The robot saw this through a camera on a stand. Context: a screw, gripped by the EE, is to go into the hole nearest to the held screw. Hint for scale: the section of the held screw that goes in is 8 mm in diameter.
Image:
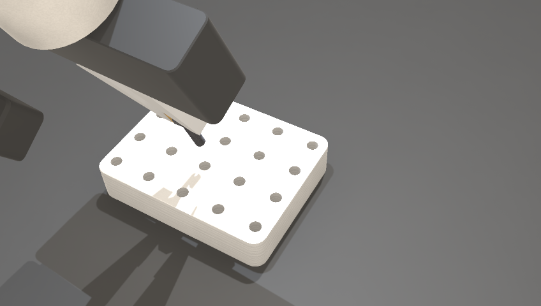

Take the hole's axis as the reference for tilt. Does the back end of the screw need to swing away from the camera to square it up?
Yes
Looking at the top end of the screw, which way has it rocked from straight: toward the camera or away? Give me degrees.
Toward the camera, 12°
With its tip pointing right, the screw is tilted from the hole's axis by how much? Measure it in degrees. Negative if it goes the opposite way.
14
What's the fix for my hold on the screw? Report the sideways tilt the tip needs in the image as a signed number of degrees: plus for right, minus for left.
-14°
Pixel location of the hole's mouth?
[204, 165]
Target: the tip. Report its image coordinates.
[200, 142]
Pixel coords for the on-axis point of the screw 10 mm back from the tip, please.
[196, 135]
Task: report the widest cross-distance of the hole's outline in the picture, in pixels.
12 px
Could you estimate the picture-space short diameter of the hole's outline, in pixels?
9 px
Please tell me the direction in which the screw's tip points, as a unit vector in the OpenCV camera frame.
[0.22, 0.44, 0.87]
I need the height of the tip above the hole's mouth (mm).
25.6 mm
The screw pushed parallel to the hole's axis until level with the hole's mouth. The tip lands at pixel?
[203, 164]
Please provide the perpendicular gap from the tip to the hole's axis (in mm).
1.3 mm
